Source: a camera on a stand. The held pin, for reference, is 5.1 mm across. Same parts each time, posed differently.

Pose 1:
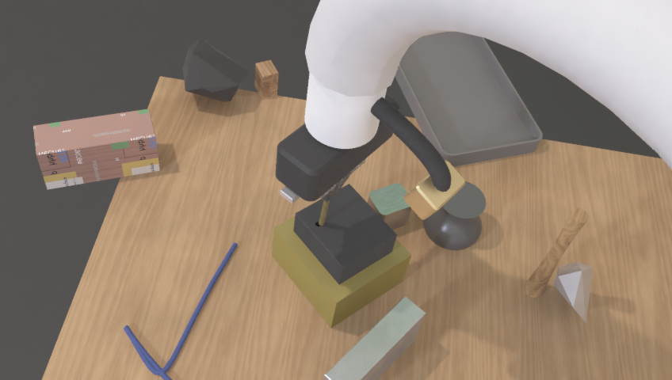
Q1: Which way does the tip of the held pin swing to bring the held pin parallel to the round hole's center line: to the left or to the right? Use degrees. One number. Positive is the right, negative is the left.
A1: 2
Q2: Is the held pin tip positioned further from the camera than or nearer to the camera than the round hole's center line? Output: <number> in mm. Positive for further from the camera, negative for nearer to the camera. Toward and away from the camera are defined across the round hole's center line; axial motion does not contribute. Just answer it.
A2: 1.2
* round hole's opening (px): [318, 224]
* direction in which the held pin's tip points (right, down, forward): [-0.14, 0.58, 0.80]
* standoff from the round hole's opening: 0.3 mm

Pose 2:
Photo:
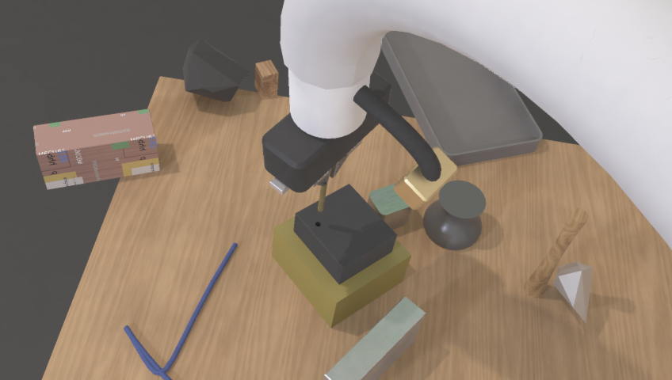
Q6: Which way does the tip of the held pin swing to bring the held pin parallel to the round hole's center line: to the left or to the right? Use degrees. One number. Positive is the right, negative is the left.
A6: 0
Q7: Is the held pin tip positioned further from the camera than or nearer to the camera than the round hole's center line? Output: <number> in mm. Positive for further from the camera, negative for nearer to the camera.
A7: 0.0
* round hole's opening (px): [318, 224]
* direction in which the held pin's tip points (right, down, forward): [-0.10, 0.60, 0.79]
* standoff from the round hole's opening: 22.8 mm

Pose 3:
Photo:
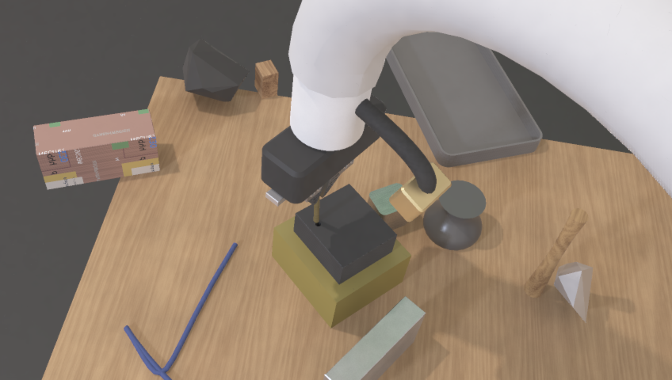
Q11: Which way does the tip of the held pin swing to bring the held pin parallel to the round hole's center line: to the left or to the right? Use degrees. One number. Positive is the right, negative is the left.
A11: -3
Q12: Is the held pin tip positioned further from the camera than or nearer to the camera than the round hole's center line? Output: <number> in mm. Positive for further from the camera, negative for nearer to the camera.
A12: 2.9
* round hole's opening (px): [318, 224]
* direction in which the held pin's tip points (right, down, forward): [-0.03, 0.50, 0.87]
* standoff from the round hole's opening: 1.3 mm

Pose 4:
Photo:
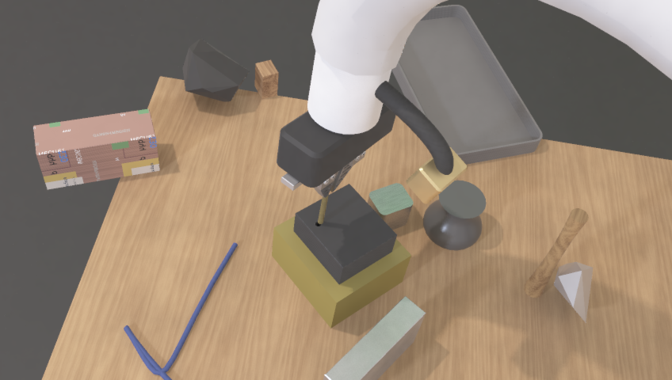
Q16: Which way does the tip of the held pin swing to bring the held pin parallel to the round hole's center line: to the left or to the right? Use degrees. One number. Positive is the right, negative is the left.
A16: 1
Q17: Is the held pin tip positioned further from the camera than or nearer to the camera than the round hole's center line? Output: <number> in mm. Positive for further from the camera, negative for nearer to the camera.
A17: 1.4
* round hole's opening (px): [318, 224]
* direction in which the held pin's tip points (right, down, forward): [-0.13, 0.63, 0.77]
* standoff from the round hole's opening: 2.1 mm

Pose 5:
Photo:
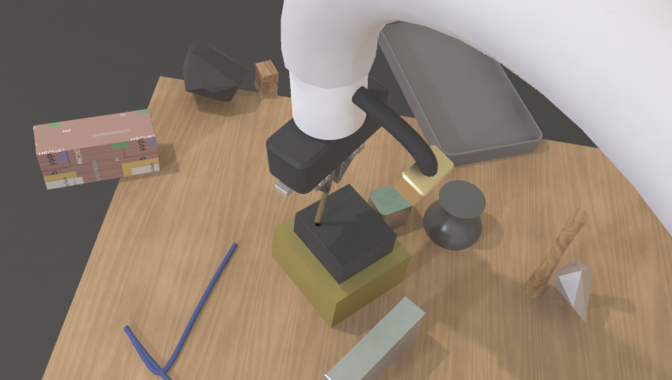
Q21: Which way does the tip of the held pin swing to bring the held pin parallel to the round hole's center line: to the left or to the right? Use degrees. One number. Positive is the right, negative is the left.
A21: 5
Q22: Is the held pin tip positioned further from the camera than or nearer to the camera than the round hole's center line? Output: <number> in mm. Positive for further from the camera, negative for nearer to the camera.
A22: 0.8
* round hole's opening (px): [318, 224]
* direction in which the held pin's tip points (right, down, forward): [-0.22, 0.70, 0.68]
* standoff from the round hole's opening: 3.9 mm

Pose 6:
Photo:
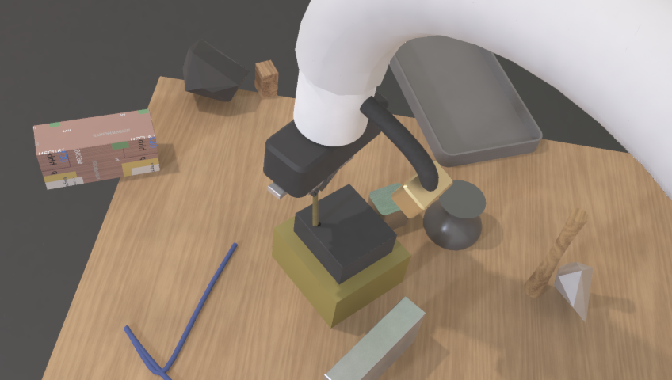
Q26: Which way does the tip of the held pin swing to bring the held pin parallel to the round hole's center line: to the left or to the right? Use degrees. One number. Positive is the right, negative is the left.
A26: -5
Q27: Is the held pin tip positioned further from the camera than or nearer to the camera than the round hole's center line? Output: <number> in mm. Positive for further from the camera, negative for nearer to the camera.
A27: -1.4
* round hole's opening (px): [318, 224]
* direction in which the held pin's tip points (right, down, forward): [-0.02, 0.68, 0.73]
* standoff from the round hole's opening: 1.5 mm

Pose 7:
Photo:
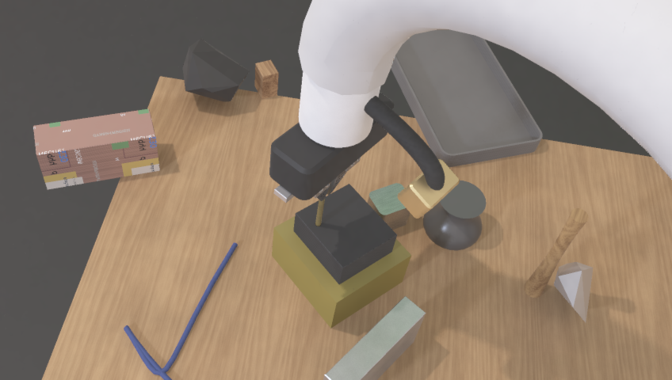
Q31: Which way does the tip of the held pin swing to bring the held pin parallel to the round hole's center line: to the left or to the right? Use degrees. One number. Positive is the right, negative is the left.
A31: 0
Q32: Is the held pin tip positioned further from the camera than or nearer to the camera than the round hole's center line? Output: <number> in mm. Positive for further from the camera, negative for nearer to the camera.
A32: 0.0
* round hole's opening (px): [318, 224]
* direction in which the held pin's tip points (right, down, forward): [-0.11, 0.61, 0.79]
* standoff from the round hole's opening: 0.5 mm
